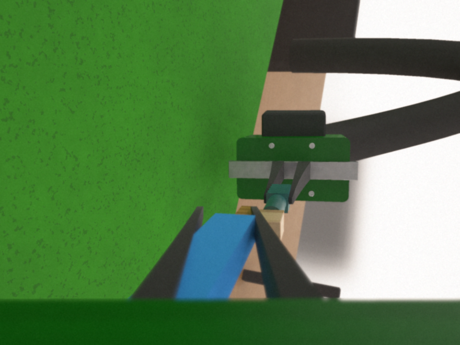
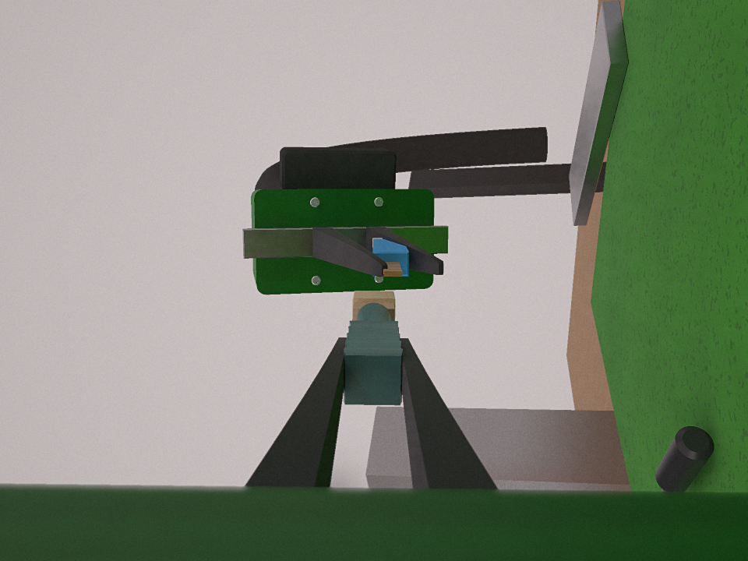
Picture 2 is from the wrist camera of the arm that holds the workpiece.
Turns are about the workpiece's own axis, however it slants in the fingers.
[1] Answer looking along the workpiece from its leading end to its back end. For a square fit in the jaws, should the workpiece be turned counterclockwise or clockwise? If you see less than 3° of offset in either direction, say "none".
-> none
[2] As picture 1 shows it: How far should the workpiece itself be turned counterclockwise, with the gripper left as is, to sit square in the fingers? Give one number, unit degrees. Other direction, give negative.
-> 0
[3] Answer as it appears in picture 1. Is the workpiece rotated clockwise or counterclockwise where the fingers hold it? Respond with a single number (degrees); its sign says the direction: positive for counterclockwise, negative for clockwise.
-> 0
